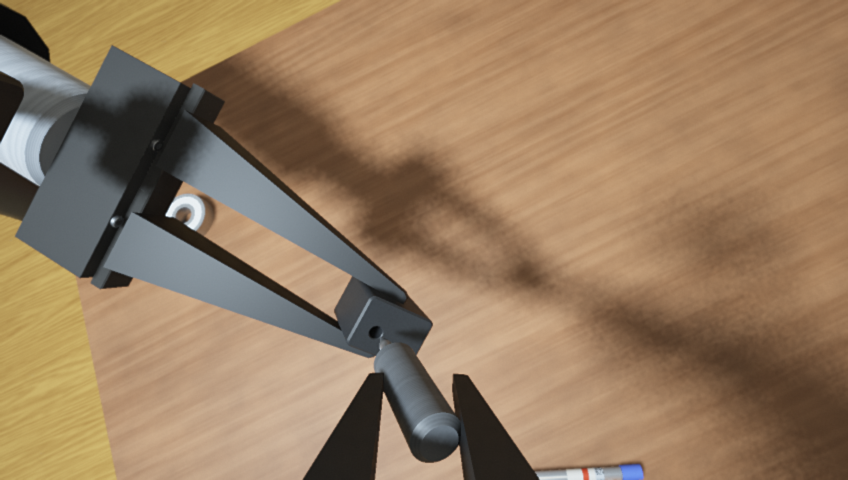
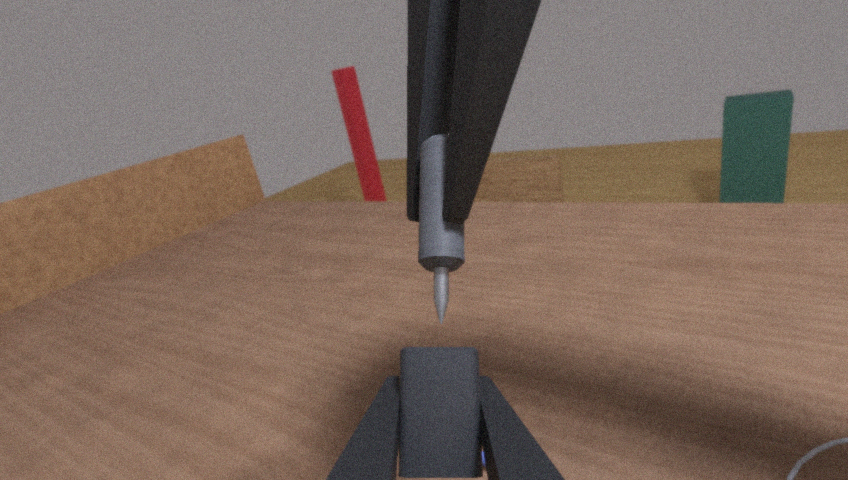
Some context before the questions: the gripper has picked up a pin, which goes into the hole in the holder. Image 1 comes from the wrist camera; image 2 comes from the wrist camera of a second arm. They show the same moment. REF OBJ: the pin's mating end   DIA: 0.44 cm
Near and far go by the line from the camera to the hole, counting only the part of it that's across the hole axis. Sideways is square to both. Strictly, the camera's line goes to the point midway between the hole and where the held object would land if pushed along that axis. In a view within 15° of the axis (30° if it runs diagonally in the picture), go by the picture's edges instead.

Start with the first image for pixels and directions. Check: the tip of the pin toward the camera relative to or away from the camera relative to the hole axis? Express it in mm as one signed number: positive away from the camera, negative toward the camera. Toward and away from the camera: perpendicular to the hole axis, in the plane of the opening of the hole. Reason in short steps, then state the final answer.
The first image: tip at [381, 337], hole at [376, 332]
The second image: tip at [441, 323], hole at [445, 349]
Let g be the gap along the axis, d the offset away from the first image's camera, and s the offset to the right in the first image
s ≈ 0.7 mm
In the first image it looks 2.3 mm out along the axis: 0.47 g + 0.88 d = 2.3
In the second image it looks 6.8 mm out along the axis: 1.0 g - 0.06 d - 0.04 s = 6.8
Solving: g = 6.8 mm, d = -1.0 mm
So: -1.0

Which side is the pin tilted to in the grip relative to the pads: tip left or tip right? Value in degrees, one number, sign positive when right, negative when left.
-17

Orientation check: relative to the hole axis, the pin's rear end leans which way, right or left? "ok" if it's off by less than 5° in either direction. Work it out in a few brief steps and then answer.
Tip at [381, 337]
50 mm back along its center line: [430, 427]
If it were straight, that would be at [432, 424]
The difference has a component of 2.9 px left
At about 4.22 px/mm, that's 2.9 / 4.22 = 0.7 mm
Its rear end leans asin(0.7 / 50) = 1° that way, so its tip points right
So: ok

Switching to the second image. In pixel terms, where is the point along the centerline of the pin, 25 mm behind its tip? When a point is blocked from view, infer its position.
[441, 237]

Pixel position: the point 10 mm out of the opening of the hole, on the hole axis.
[444, 312]

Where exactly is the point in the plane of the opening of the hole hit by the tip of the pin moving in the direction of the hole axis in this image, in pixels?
[441, 349]

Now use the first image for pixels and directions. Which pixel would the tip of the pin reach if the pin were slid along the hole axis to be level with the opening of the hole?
[376, 329]

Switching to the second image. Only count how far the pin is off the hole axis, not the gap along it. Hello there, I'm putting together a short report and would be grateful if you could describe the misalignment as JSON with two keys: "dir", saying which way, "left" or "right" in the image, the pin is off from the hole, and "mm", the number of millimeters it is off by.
{"dir": "left", "mm": 1.1}

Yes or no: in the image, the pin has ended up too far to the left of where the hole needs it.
Yes

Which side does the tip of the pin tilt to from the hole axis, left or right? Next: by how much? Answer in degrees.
1° left
